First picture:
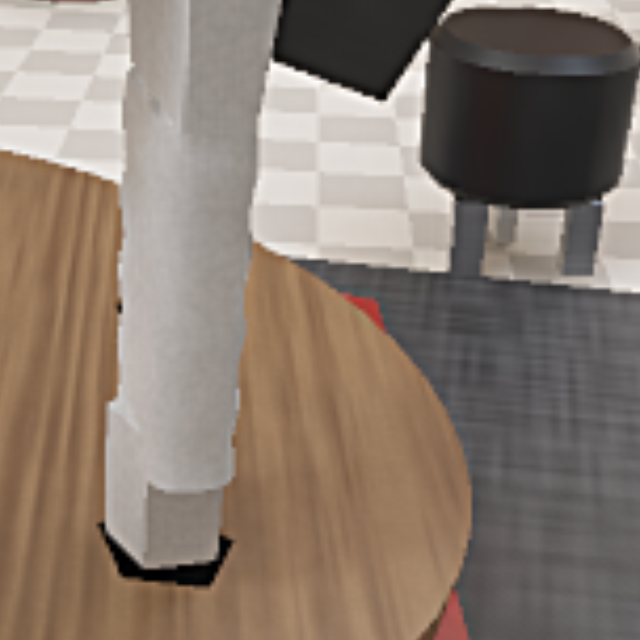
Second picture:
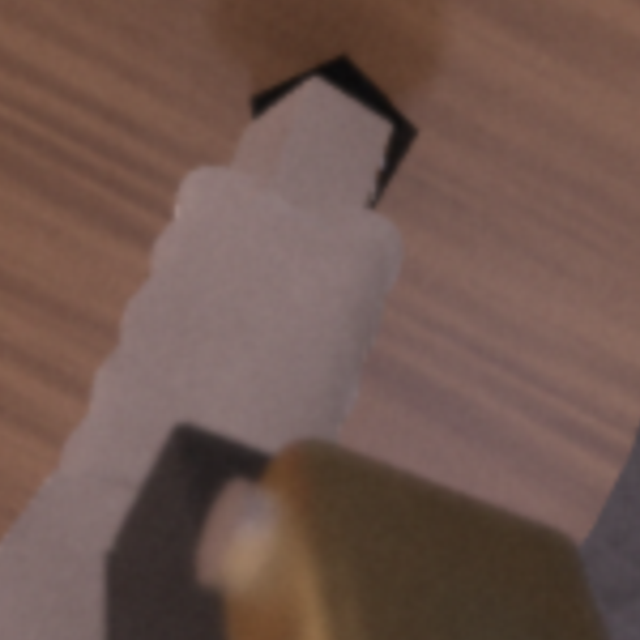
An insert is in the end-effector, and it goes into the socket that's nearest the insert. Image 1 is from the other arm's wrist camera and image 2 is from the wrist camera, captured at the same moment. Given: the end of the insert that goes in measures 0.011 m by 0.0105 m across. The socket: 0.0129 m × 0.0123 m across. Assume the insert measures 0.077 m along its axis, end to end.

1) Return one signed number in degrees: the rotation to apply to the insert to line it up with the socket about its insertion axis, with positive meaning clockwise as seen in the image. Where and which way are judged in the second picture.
14.1
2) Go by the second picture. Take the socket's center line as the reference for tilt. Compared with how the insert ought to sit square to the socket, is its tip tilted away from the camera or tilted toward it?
Toward it
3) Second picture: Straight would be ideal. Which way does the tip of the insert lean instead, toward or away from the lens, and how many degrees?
Toward the lens, 7.1°
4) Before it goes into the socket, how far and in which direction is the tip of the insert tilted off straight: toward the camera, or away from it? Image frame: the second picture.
7.1° toward the camera
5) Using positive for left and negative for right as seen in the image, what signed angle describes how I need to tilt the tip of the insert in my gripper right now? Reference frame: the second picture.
1.7°
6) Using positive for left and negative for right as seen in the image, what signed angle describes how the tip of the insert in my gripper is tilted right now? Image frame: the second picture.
-1.7°
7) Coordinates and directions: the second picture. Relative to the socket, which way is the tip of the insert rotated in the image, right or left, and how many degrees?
Right, 1.7 degrees
